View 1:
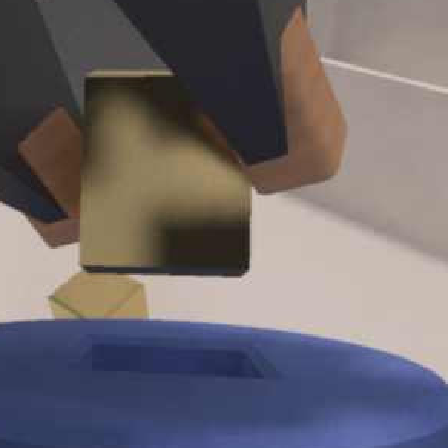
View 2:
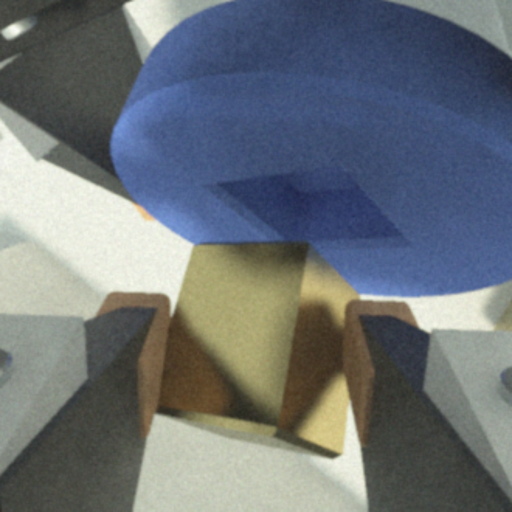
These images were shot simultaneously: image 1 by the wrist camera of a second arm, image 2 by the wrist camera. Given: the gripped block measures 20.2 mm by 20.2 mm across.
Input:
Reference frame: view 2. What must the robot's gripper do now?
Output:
Twist the gripped block 6° anticlockwise, as seen from its back end. Shift the gripped block 2.9 mm to the right and 4.3 mm away from the viewer. Then push it straight in.
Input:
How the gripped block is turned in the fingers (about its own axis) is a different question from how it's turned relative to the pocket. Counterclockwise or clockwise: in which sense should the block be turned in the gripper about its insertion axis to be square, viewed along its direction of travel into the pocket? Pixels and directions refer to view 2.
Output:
Clockwise
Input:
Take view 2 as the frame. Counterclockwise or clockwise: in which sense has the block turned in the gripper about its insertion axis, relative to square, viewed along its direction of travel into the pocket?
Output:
Counterclockwise
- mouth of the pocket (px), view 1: (168, 352)
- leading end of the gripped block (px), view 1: (171, 273)
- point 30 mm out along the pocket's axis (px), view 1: (179, 147)
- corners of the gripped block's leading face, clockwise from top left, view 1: (88, 273), (118, 270), (237, 274), (241, 277)
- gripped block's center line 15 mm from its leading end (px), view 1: (174, 164)
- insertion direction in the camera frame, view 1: [-0.05, 1.00, -0.04]
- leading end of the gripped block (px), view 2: (279, 265)
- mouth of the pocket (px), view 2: (308, 216)
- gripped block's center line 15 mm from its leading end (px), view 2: (260, 362)
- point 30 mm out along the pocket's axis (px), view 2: (271, 396)
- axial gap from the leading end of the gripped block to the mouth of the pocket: 11.5 mm
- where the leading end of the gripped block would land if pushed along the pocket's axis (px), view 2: (294, 202)
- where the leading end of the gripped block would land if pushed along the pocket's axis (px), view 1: (166, 359)
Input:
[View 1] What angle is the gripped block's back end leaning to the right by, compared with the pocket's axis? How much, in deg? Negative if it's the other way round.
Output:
-1
